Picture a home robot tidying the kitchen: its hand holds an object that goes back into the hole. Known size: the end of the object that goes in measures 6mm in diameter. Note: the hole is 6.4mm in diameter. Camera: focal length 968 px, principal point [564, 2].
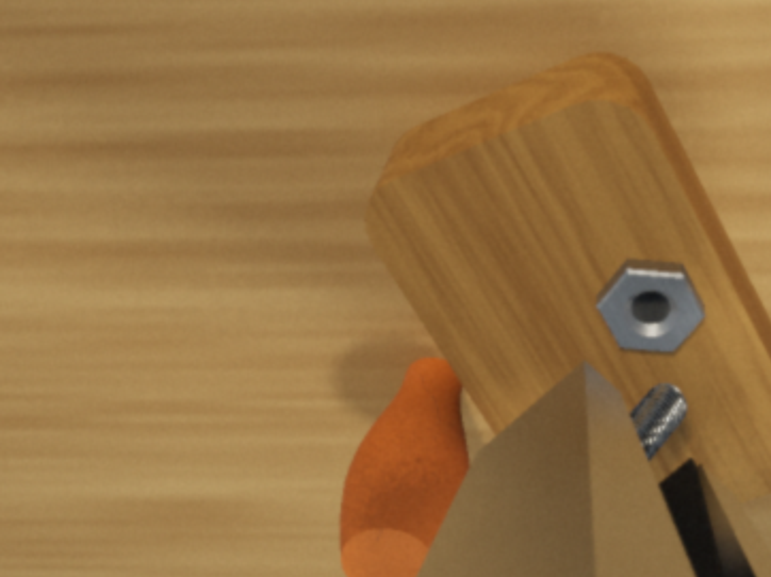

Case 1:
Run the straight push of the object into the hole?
Not yet. Swing the object's tail end 25 degrees to the right and 15 degrees away from the viewer, pivoting on its tip. Move the object 1.9 mm to the left and 1.8 mm toward the viewer. Then guide it straight in.
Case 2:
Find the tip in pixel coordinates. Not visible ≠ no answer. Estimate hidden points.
[668, 401]
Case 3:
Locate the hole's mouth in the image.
[650, 313]
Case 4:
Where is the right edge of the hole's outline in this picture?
[671, 312]
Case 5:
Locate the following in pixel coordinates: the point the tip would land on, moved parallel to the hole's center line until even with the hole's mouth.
[663, 322]
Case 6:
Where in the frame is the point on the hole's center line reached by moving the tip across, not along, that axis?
[654, 392]
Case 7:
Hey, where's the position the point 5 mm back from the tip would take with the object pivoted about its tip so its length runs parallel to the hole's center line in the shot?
[670, 428]
